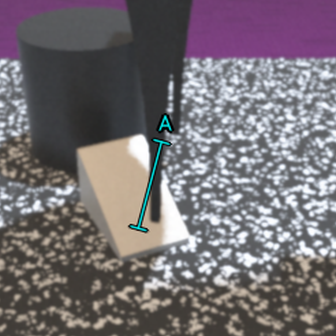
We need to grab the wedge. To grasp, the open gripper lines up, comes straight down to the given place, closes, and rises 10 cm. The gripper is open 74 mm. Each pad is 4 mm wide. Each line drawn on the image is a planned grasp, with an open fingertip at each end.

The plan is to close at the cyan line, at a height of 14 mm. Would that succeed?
No.
